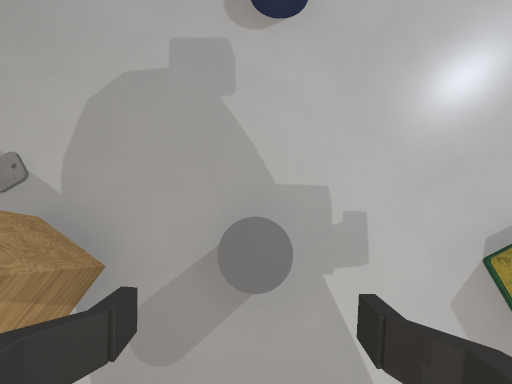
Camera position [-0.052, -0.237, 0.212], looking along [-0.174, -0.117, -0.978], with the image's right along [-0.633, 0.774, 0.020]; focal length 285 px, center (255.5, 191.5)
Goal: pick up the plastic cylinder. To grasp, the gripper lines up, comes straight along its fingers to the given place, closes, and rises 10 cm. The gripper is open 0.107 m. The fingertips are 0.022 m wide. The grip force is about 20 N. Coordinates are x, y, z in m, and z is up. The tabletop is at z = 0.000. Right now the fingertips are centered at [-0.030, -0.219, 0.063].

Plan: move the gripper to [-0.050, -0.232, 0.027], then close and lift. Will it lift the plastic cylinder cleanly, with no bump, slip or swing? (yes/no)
yes

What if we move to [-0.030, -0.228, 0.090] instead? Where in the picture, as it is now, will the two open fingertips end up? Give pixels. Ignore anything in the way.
[96, 307] and [364, 315]

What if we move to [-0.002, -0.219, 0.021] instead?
[133, 332] and [307, 337]
